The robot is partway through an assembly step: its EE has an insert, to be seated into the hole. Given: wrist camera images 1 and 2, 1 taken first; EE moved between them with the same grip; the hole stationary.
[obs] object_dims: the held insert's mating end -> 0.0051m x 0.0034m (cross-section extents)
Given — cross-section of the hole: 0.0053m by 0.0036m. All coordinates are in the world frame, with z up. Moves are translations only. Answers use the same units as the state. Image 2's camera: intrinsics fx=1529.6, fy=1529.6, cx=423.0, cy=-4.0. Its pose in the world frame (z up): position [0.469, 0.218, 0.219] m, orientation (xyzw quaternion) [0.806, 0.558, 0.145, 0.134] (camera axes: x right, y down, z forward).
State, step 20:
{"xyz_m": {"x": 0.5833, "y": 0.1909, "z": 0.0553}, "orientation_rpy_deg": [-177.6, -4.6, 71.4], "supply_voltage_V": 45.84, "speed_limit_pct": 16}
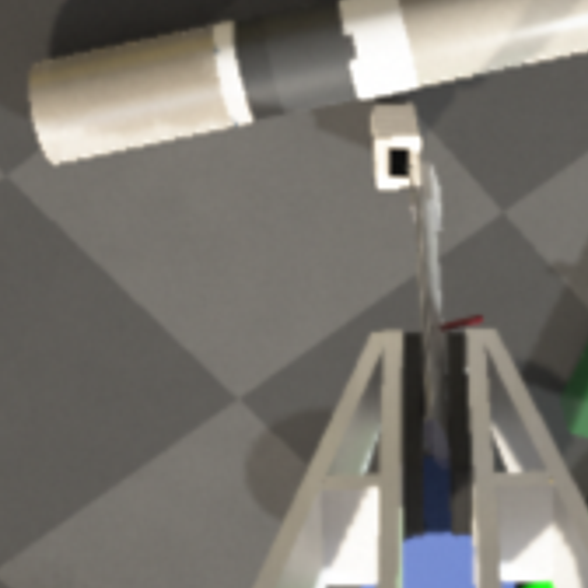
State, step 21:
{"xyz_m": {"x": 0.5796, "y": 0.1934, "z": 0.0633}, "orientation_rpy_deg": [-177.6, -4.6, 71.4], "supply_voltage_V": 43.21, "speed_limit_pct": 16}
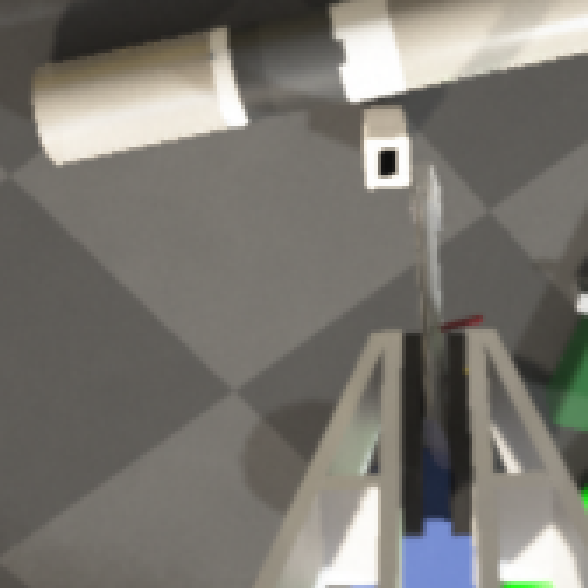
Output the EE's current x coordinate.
0.5796 m

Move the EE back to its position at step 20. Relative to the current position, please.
{"x": 0.0037, "y": -0.0025, "z": -0.0080}

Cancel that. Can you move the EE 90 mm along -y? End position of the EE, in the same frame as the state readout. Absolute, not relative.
{"x": 0.5796, "y": 0.1034, "z": 0.0633}
